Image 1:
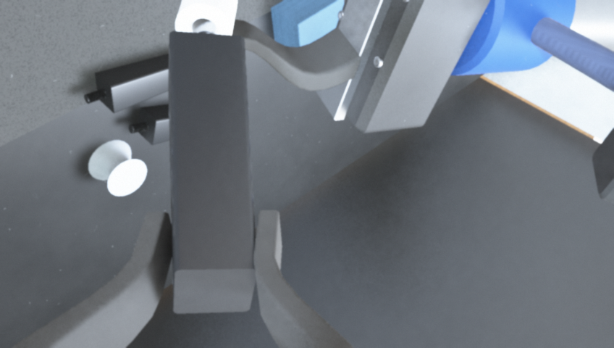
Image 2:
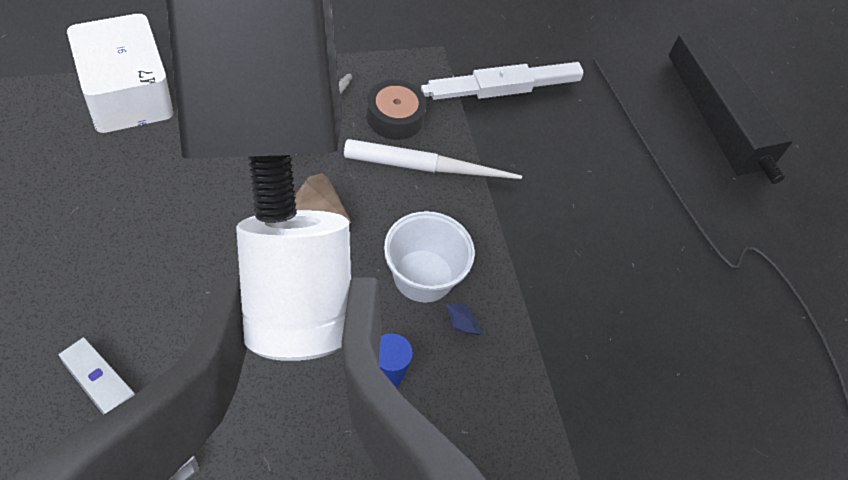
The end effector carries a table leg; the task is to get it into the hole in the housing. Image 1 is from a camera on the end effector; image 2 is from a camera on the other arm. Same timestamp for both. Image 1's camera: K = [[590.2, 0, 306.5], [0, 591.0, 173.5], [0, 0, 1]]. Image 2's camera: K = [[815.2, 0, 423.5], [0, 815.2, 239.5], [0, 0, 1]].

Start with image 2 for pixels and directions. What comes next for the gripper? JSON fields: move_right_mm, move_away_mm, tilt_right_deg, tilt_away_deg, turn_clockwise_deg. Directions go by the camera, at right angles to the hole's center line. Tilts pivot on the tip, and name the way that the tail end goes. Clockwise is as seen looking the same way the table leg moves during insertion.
{"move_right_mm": 3.0, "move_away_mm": 0.4, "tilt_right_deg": 2, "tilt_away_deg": 8, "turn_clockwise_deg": 0}
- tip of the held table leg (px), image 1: (204, 39)
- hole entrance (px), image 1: (203, 29)
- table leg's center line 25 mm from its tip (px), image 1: (206, 80)
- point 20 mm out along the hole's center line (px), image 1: (196, 60)
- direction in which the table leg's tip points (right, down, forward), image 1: [-0.14, -0.72, 0.67]
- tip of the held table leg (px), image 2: (276, 215)
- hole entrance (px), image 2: (293, 222)
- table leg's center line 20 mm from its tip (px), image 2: (265, 110)
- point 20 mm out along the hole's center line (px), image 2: (287, 114)
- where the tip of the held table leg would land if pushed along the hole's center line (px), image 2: (276, 223)
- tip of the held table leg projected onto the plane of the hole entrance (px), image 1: (205, 37)
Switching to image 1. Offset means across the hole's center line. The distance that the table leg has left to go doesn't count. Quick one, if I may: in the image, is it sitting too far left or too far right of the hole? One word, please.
right
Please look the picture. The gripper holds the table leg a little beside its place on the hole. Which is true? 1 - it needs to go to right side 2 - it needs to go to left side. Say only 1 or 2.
2
